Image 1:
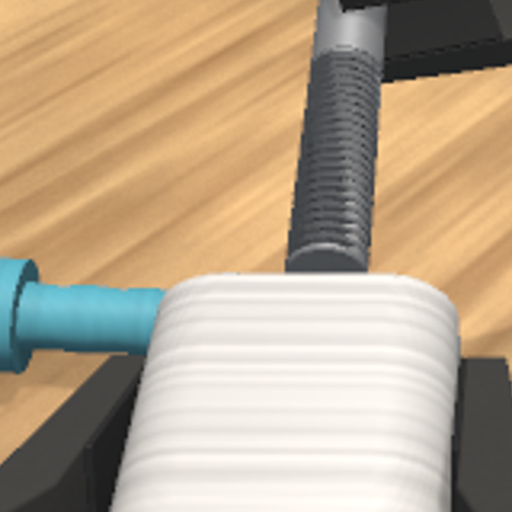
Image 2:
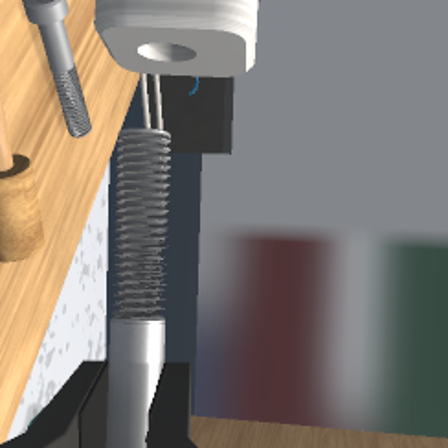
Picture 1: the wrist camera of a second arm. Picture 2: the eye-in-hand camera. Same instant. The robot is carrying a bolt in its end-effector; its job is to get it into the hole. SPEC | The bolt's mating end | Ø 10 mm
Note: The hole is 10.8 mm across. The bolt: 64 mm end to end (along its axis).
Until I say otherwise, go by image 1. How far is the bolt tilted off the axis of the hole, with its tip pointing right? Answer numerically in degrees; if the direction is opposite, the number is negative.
+1

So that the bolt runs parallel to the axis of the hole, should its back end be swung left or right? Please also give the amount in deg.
Right, 1°

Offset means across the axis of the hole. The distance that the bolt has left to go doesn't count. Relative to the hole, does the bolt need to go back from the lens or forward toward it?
Forward toward the lens, 3.4 mm.

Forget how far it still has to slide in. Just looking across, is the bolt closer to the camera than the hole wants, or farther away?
farther away

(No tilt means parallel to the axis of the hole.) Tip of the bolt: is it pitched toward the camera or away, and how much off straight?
Away, 2°

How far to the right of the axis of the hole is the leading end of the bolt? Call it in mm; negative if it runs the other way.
-0.9

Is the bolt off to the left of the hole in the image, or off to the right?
It's off to the left.
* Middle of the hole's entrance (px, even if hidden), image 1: (323, 359)
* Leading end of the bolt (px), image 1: (326, 273)
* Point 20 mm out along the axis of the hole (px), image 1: (340, 220)
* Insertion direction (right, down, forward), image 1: [-0.02, 0.68, -0.73]
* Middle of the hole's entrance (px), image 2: (167, 52)
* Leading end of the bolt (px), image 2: (144, 132)
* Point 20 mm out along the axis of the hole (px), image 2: (159, 161)
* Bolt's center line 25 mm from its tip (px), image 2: (139, 271)
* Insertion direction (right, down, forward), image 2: [0.06, -0.99, 0.11]
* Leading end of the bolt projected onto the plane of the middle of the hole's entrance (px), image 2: (150, 54)
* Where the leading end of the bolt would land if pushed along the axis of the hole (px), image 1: (313, 378)
